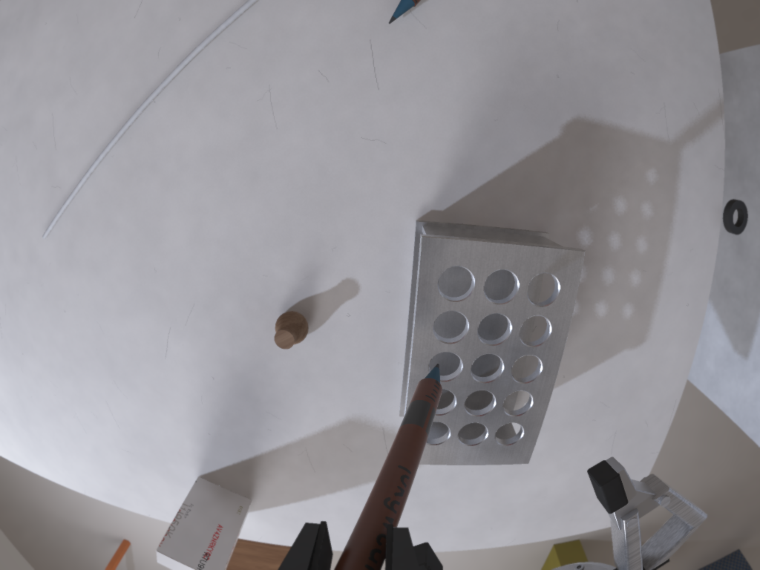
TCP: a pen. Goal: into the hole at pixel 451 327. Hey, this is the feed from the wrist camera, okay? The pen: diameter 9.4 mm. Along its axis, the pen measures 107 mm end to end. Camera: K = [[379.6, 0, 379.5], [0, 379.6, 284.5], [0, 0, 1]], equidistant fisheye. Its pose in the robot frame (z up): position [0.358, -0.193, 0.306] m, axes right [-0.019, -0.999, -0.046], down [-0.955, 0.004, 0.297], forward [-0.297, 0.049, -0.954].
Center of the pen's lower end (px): (438, 364)
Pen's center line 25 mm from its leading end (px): (425, 400)
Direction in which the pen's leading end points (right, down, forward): [0.30, -0.32, 0.90]
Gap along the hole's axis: 21.2 mm
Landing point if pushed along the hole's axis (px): (433, 341)
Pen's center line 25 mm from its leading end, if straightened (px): (444, 399)
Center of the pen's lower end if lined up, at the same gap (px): (457, 348)

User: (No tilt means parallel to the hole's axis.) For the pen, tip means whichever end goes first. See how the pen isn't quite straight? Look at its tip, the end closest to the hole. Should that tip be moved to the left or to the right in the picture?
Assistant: Left

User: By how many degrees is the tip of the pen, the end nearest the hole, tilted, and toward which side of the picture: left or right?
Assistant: 15.1° to the right

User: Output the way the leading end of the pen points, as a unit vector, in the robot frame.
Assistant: [0.03, -0.26, -0.96]

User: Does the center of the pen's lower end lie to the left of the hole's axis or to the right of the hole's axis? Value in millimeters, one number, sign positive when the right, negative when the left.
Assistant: -9.1

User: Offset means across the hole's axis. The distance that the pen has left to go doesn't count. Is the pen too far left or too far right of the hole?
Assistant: left

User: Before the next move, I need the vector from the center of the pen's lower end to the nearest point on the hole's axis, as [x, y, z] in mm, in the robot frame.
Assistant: [7.0, -7.6, 0.0]

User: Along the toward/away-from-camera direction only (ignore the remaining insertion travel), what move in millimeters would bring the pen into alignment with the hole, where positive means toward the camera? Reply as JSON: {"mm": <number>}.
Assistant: {"mm": 4.7}

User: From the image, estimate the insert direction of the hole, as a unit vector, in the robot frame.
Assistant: [0.00, 0.00, -1.00]

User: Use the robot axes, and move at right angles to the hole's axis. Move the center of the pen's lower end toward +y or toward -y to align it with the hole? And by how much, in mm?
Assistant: -y, 7.6 mm

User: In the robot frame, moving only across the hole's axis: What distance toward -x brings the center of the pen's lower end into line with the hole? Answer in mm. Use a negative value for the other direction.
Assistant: -7.0
